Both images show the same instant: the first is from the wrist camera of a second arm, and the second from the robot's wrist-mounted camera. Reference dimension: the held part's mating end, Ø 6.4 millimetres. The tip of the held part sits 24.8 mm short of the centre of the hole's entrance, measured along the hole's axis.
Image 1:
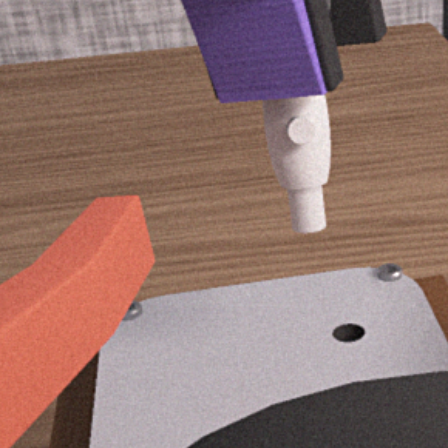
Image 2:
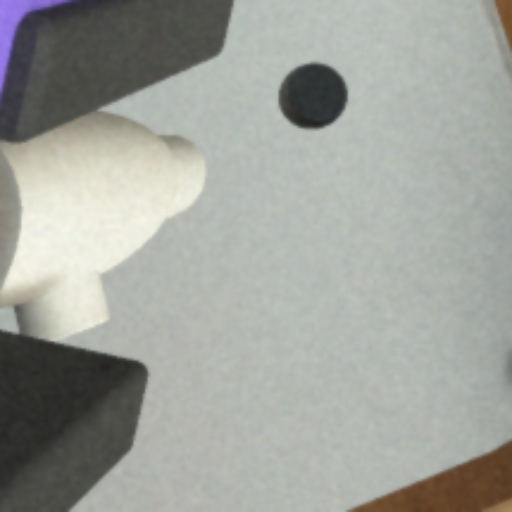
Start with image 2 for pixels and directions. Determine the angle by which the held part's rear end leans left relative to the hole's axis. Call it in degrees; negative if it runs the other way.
4

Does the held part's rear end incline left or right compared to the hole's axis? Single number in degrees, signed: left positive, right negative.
4

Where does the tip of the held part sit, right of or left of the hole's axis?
left

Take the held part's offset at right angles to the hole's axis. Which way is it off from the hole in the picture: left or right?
Left

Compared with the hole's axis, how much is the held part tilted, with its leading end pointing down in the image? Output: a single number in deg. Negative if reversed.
11

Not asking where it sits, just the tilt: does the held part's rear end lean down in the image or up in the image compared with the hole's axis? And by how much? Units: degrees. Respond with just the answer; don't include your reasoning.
up, 11°

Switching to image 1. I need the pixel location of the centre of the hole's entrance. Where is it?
(348, 332)

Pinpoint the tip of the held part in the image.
(309, 228)

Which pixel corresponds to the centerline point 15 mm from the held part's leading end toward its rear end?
(299, 150)

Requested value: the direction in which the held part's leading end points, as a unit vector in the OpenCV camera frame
[0.09, 0.93, 0.35]

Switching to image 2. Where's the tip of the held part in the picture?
(165, 175)

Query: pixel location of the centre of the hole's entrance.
(313, 96)

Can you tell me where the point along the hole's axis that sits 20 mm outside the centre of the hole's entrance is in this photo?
(260, 146)

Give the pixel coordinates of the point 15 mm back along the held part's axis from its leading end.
(75, 194)

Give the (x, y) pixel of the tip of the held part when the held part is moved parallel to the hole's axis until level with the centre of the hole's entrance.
(251, 107)

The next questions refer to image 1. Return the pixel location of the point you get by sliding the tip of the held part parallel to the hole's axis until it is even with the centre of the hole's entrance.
(319, 334)
